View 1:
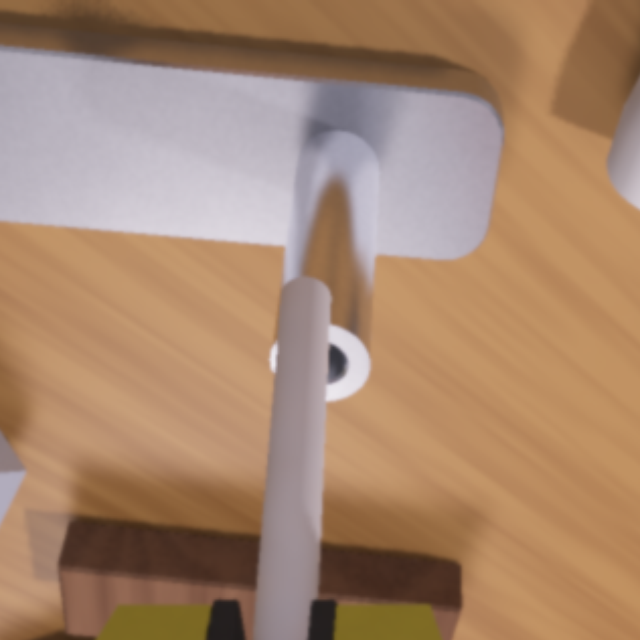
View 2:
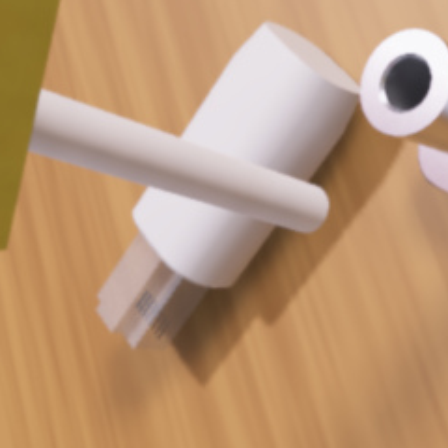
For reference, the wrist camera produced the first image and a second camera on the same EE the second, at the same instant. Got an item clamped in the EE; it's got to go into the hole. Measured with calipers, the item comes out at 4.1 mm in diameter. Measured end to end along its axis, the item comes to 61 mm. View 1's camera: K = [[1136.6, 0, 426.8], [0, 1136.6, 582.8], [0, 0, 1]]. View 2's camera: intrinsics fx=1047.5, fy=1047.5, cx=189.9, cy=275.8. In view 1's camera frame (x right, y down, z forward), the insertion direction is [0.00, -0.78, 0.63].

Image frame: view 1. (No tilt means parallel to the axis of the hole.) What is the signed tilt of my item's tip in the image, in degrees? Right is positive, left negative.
-2°
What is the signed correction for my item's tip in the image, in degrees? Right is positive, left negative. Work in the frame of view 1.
2°
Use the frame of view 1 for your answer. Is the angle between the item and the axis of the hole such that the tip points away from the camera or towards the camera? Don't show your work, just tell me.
towards
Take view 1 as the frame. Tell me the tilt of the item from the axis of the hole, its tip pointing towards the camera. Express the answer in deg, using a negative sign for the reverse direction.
+3
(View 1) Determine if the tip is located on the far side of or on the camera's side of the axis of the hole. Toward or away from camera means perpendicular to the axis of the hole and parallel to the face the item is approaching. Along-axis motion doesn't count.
camera's side
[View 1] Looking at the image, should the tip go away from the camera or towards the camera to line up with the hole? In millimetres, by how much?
12.6 mm away
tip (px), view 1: x=305, y=296
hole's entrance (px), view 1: x=320, y=363
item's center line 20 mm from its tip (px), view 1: x=294, y=482
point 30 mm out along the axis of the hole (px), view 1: x=297, y=616
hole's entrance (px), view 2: x=405, y=82
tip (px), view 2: x=308, y=209
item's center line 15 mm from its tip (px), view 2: x=189, y=170
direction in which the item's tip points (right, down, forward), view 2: [0.68, 0.15, 0.72]
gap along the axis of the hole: 6.9 mm
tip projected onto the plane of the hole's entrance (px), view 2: x=354, y=219
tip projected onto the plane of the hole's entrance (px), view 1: x=311, y=246
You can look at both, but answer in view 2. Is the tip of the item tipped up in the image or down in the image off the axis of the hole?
down
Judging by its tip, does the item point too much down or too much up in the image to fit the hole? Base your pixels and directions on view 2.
down
